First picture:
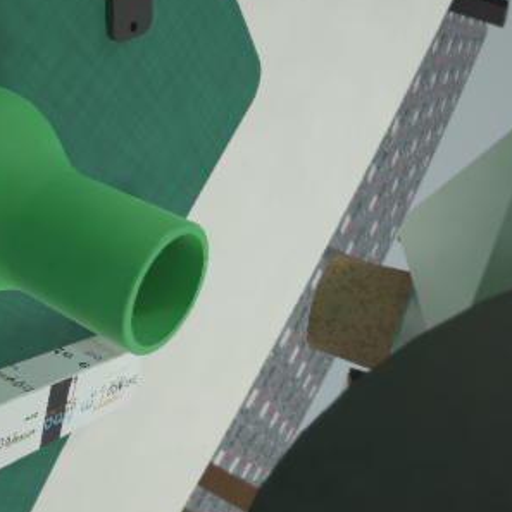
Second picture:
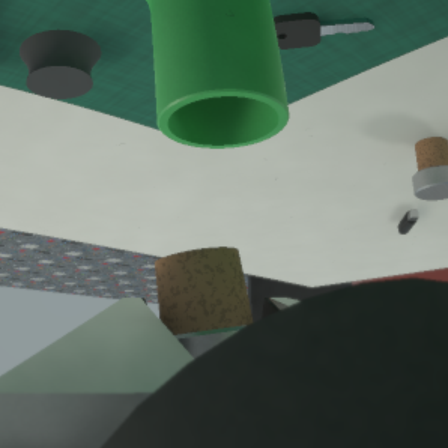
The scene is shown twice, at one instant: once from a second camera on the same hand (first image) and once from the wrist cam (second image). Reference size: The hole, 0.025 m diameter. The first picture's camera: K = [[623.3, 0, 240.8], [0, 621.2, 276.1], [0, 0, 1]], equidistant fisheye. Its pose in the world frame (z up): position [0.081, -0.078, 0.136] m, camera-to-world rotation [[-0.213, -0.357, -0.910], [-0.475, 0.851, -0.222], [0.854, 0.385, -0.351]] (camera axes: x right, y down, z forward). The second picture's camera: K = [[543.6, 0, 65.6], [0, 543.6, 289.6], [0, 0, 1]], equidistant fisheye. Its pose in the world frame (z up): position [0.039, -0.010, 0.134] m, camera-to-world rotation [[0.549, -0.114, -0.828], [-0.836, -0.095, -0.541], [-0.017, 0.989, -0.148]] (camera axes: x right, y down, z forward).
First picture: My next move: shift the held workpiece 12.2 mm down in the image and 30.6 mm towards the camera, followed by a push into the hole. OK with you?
No. Tilt the held workpiece's tail end 7° down in the image and 3° away from the camera, pivoting on its leading end. Then make that move, and guide it straight in.
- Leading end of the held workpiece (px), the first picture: (325, 301)
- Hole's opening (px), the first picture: (169, 291)
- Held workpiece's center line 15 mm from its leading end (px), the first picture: (385, 319)
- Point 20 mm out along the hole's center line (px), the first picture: (254, 332)
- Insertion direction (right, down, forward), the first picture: [-0.85, -0.38, 0.35]
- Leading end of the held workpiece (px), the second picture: (196, 257)
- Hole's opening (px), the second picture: (223, 123)
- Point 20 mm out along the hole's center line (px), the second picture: (229, 209)
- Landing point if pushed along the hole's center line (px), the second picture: (193, 174)
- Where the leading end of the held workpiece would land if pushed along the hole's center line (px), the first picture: (241, 264)

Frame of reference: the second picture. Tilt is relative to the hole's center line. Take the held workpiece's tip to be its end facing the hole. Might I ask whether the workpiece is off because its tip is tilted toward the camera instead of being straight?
Yes

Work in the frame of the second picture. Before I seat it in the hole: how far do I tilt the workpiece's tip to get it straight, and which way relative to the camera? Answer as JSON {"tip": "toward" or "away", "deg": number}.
{"tip": "away", "deg": 2}
